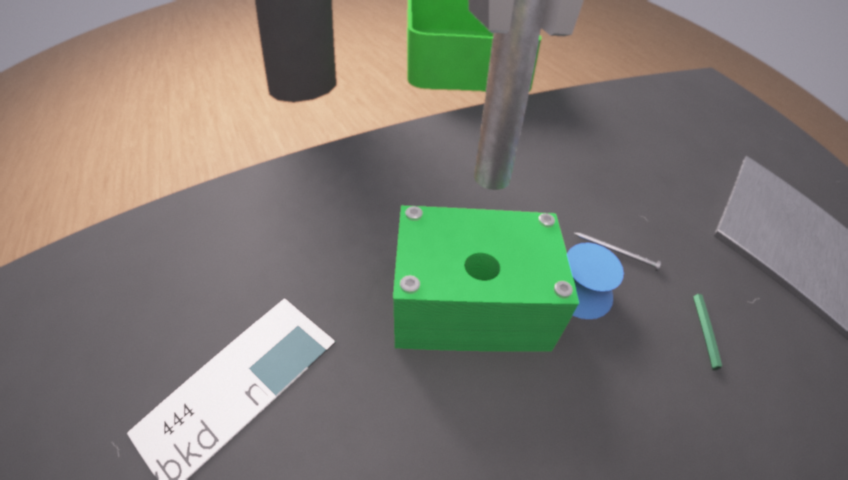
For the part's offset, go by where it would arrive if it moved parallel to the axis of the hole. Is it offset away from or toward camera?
Away

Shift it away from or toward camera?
Toward

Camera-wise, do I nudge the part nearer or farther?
nearer

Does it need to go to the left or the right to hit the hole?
right
